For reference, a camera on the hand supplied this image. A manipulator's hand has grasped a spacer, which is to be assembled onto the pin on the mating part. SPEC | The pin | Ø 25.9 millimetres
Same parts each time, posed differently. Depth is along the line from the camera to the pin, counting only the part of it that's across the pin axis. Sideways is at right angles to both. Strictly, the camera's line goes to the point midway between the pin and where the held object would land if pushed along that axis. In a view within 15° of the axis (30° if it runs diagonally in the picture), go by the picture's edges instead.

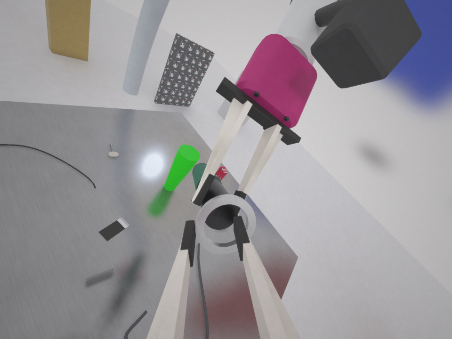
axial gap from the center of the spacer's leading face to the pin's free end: 2.8 mm

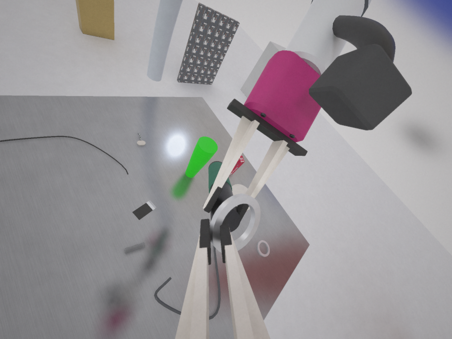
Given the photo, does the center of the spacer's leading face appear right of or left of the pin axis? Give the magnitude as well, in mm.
right, 6.9 mm
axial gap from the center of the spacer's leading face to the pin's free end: 22.3 mm

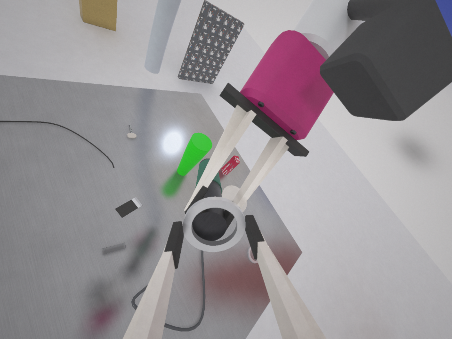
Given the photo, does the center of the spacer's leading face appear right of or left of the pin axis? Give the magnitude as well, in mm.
right, 3.9 mm
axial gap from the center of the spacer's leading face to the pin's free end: 2.3 mm

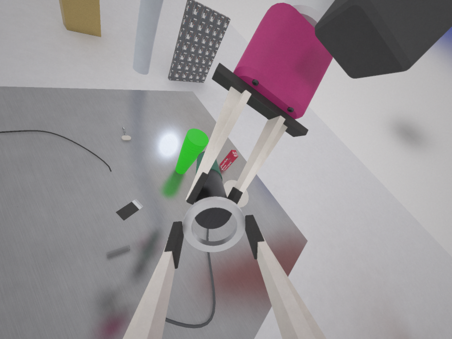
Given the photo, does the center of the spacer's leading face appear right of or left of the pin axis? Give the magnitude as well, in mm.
right, 0.3 mm
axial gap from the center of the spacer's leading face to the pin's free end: 2.2 mm
